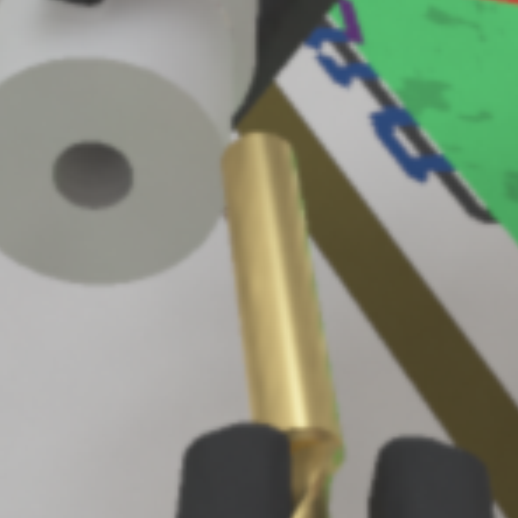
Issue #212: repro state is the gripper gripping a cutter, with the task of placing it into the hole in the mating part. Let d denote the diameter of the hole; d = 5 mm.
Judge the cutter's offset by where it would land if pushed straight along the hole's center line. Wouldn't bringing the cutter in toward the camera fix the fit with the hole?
No
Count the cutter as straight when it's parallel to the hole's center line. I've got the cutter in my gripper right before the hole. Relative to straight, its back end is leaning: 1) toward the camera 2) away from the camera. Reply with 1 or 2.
2
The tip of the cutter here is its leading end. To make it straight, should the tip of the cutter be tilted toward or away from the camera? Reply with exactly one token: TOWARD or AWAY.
AWAY
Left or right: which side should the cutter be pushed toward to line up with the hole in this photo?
left
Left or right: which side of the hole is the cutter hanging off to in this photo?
right
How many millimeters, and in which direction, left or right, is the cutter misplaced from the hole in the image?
9.7 mm, right
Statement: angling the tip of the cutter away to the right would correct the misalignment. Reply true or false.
true
